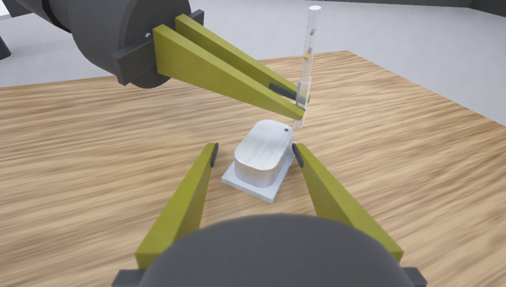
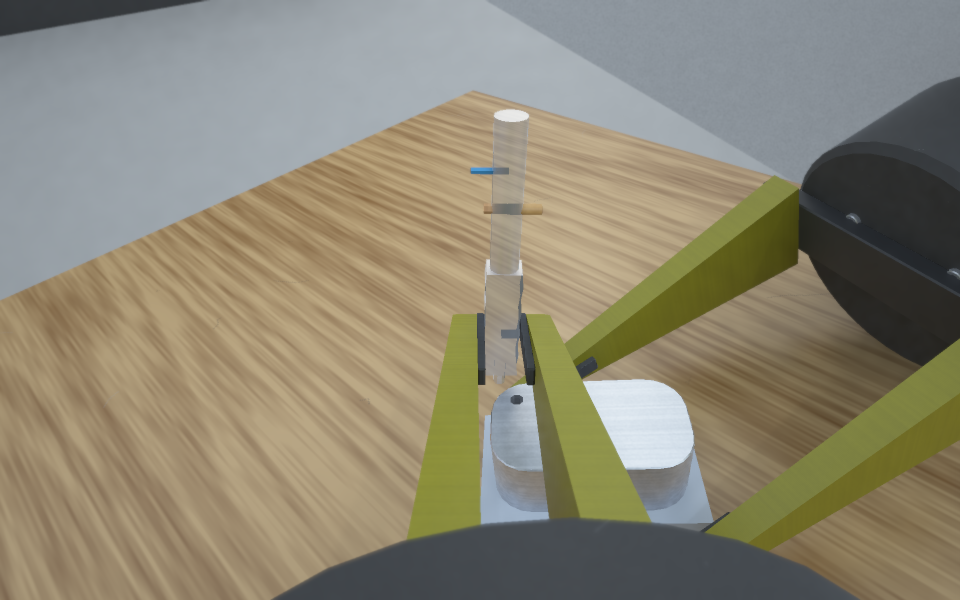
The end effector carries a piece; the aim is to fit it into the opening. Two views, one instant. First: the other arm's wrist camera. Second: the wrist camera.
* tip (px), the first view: (298, 128)
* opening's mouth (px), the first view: (286, 129)
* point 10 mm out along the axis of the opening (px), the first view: (288, 119)
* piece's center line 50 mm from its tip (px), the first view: (305, 72)
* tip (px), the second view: (499, 380)
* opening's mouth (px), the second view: (516, 399)
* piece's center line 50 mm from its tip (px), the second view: (505, 252)
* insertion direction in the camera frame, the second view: [0.09, 0.78, 0.62]
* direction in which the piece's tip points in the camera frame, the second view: [-0.02, 0.75, 0.66]
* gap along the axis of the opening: 0.4 mm
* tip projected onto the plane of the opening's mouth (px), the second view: (499, 381)
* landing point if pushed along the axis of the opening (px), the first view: (297, 129)
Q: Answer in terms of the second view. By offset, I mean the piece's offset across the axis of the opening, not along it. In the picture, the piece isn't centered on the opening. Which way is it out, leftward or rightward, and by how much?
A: Leftward, 4.9 mm
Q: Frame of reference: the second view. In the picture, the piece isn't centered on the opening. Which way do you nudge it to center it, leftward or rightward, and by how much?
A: Rightward, 4.9 mm
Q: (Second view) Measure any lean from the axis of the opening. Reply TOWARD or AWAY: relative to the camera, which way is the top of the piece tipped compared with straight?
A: TOWARD
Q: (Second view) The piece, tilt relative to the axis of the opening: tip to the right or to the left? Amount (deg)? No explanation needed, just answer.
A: left, 6°
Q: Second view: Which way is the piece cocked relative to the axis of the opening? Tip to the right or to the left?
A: left
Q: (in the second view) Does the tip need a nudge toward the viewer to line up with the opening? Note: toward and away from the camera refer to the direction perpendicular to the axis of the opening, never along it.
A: yes
